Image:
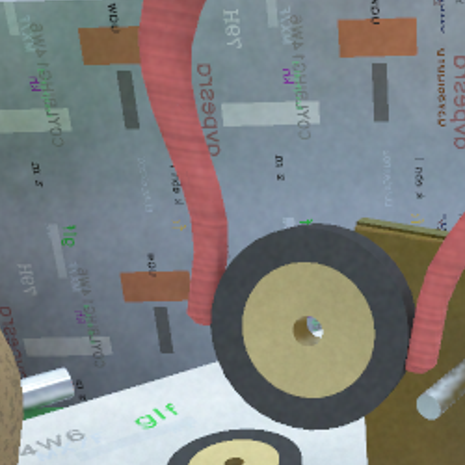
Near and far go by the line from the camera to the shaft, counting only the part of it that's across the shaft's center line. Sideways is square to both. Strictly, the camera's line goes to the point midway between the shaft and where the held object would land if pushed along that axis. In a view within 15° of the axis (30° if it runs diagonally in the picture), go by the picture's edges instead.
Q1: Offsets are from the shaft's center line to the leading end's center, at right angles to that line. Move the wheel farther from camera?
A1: No
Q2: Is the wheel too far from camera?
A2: Yes
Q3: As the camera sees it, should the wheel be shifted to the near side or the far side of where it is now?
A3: the near side
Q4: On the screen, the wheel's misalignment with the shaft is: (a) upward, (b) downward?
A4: (a) upward
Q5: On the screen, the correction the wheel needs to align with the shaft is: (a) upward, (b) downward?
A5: (b) downward
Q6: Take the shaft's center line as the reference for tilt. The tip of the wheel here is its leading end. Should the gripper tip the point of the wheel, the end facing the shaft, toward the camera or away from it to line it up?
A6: Toward the camera
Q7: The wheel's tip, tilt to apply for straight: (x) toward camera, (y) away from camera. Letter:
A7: x
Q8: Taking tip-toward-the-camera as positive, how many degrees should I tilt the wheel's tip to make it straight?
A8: 24 degrees
